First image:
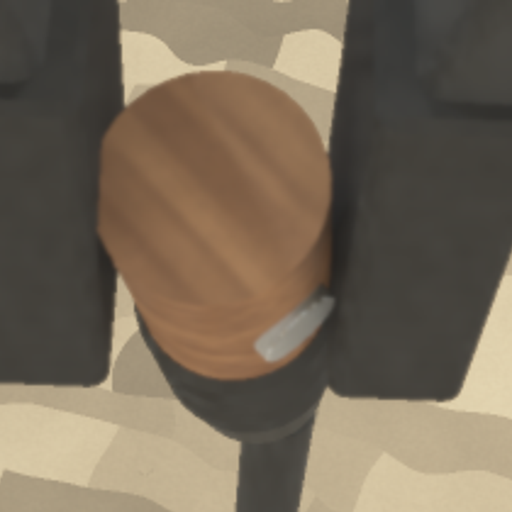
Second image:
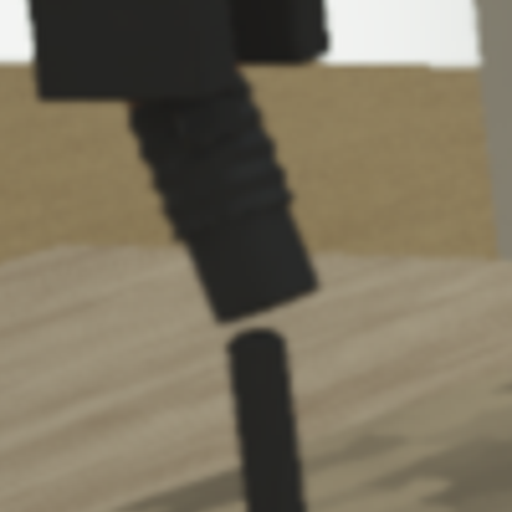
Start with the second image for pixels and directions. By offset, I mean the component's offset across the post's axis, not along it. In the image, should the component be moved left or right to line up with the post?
Left
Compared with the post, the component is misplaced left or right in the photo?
Right
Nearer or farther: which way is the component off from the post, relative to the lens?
Farther
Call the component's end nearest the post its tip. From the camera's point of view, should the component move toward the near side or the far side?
Toward the near side.
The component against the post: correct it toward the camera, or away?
toward the camera
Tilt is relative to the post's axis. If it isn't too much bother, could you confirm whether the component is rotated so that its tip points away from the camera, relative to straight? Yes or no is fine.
No
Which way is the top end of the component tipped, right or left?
It's tipped left.
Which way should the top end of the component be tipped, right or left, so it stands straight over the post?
It should be tipped right.
